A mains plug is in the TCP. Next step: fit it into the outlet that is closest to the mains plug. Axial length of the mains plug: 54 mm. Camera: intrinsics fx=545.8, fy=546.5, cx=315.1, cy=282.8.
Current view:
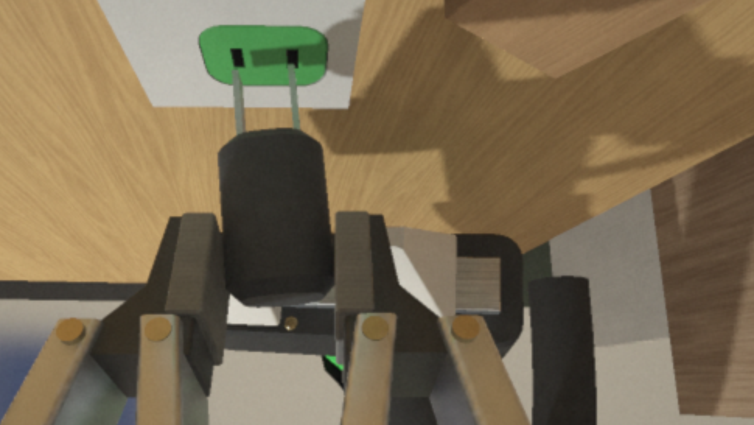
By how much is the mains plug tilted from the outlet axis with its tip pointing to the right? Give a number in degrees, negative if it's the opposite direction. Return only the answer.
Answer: -5.1
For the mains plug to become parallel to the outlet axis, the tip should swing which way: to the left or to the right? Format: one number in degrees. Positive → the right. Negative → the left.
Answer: 5.1
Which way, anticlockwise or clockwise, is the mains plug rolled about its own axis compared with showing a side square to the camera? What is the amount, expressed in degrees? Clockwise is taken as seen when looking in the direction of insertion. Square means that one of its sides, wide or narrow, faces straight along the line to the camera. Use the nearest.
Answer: Anticlockwise, 4.2°
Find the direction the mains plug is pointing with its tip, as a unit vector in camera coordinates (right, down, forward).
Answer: [-0.09, -0.98, 0.19]
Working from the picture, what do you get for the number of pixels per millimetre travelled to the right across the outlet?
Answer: 4.3
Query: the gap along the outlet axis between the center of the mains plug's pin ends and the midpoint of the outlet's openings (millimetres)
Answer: 3.5 mm
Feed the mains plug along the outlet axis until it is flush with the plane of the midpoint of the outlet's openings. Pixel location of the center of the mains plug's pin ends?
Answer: (264, 59)
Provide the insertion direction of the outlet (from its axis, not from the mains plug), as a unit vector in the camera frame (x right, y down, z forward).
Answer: [0.00, -0.98, 0.20]
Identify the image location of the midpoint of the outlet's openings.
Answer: (265, 58)
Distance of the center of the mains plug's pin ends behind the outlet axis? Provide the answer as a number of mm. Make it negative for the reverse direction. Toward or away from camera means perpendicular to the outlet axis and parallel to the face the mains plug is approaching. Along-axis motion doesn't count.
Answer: 0.6
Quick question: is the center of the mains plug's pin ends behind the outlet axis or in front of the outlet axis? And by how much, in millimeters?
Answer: Behind, 0.6 mm
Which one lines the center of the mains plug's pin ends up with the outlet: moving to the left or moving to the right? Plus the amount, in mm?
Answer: Right, 0.1 mm
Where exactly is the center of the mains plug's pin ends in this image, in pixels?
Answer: (264, 73)
